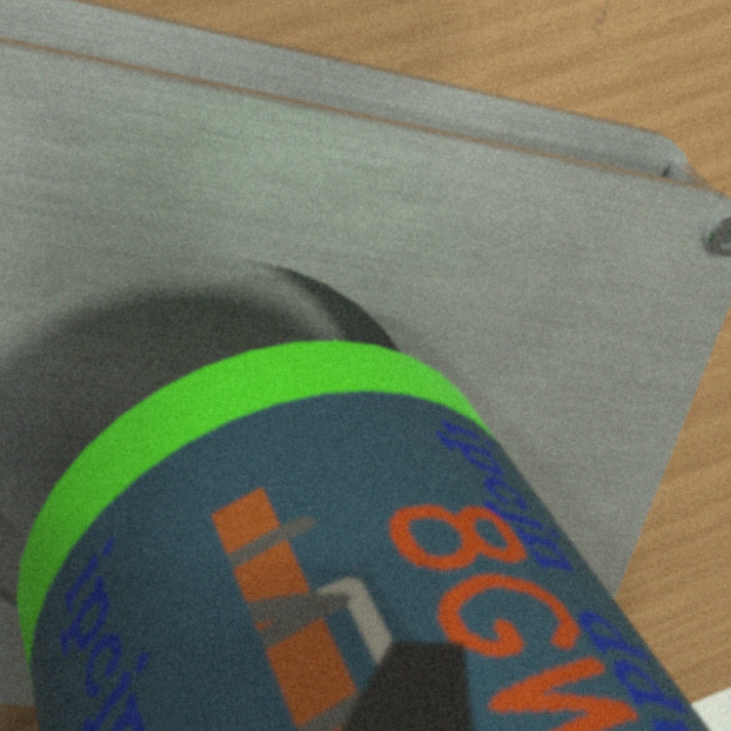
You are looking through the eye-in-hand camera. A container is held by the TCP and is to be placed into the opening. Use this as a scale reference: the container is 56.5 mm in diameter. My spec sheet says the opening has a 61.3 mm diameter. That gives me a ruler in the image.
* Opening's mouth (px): (195, 463)
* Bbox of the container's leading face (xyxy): [35, 348, 470, 708]
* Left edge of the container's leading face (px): (37, 607)
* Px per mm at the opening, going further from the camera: 6.3
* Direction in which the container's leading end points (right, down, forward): [-0.48, -0.42, 0.77]
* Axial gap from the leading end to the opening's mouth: 20.7 mm
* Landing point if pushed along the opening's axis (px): (257, 439)
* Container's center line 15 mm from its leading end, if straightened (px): (283, 620)
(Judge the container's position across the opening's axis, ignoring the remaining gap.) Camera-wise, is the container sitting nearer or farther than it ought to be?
nearer
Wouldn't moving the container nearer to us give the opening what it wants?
No
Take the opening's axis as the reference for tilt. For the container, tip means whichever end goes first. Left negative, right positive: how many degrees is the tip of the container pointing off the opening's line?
-10.8°
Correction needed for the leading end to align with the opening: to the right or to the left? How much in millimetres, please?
8.2 mm left
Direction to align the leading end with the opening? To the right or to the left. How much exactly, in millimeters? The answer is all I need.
8.2 mm left
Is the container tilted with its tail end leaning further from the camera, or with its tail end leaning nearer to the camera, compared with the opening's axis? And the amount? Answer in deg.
3.8° further
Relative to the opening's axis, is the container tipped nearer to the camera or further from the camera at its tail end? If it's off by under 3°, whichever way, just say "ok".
Further
